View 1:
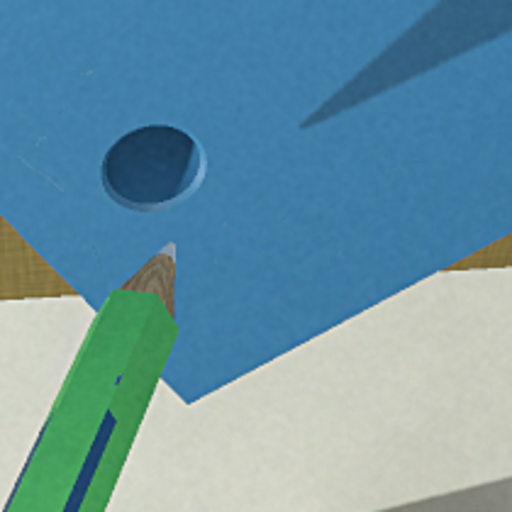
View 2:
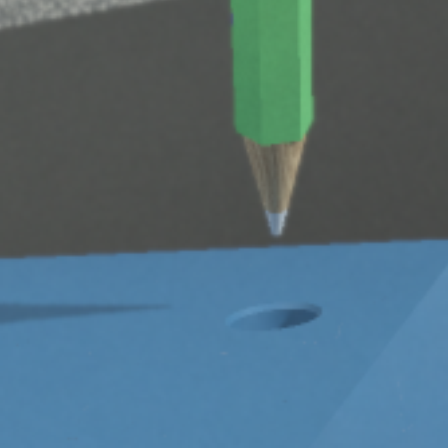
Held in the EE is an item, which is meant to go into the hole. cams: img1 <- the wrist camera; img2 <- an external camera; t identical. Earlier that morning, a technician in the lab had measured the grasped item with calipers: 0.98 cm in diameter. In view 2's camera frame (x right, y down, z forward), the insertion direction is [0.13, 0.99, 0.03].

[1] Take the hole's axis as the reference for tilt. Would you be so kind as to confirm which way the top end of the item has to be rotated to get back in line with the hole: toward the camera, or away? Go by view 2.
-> Away
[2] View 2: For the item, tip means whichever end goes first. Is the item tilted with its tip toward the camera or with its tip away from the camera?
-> It's tilted 22° with its tip away from the camera.
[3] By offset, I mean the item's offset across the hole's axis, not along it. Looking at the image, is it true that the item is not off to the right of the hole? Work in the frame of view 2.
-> No
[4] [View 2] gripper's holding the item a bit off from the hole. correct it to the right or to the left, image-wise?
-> to the left
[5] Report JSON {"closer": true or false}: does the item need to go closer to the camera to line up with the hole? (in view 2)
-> {"closer": true}
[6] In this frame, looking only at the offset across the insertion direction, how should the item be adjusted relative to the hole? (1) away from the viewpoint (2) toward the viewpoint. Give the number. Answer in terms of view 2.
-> 2
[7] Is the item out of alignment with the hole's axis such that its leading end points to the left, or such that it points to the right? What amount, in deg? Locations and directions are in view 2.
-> 5 deg left
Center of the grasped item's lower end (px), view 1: (171, 246)
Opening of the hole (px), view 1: (153, 169)
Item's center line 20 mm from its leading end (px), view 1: (126, 346)
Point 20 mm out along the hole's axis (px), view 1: (172, 288)
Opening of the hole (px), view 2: (273, 316)
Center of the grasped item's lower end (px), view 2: (276, 233)
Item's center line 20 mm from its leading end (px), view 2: (273, 97)
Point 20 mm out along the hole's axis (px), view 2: (253, 161)
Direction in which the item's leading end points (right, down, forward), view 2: [0.04, 0.92, 0.40]
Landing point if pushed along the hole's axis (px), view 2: (286, 309)
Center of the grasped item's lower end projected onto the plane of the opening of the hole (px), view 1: (161, 189)
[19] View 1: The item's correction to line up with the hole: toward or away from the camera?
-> Toward
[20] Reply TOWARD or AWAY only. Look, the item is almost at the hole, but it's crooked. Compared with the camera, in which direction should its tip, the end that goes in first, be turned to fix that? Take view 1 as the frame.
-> TOWARD
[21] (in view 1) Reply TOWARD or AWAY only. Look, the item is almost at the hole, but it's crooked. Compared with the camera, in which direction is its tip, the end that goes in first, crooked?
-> AWAY
